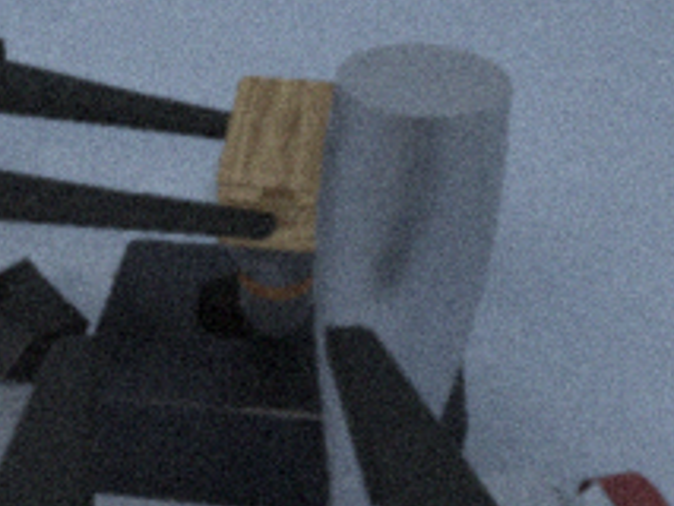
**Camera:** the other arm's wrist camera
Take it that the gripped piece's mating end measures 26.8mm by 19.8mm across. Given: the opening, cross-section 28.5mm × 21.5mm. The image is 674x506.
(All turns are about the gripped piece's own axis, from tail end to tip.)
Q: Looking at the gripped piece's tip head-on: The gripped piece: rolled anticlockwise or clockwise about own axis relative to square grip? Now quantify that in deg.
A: clockwise, 11°
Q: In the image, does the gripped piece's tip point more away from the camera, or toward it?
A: away
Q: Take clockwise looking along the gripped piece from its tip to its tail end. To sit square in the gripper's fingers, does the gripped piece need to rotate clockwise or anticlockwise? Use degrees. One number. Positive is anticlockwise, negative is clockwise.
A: 11
